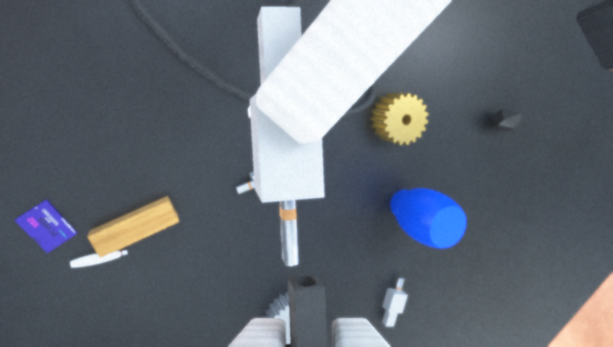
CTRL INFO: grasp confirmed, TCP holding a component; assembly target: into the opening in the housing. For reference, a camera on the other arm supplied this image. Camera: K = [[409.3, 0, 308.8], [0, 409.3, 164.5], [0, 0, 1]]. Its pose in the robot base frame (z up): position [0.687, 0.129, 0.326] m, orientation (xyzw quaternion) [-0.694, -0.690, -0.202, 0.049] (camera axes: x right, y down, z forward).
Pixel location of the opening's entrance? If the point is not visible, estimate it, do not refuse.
[305, 280]
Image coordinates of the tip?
[290, 261]
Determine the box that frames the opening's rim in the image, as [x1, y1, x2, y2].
[295, 276, 315, 286]
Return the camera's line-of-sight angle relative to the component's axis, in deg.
71
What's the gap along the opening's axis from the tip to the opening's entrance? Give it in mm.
4.6 mm
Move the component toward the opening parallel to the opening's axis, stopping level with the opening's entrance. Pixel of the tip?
[291, 282]
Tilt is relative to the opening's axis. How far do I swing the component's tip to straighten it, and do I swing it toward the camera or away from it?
4°, toward the camera
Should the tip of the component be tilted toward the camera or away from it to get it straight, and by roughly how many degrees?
Toward the camera, 4°
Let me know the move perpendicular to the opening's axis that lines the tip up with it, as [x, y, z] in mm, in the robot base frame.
[-0.1, 3.1, 0.3]
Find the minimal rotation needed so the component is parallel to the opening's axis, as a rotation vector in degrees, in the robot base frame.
[0, -4, -2]
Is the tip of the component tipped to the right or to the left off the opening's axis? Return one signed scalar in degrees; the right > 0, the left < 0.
1
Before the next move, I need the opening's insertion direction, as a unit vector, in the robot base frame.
[0.98, 0.00, 0.20]
